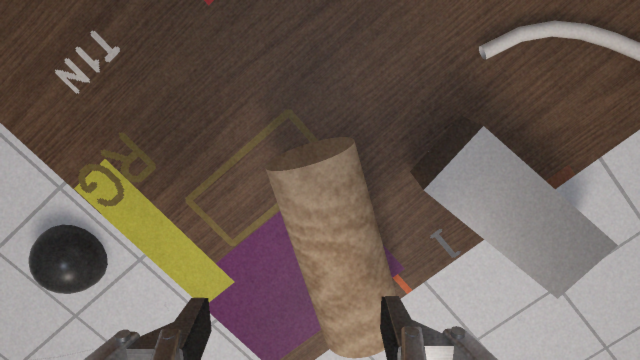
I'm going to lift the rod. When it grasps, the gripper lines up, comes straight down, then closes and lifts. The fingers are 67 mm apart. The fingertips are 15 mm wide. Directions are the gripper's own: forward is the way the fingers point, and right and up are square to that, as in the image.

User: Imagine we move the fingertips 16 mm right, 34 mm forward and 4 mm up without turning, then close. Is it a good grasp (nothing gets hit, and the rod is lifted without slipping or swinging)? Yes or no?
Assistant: Yes
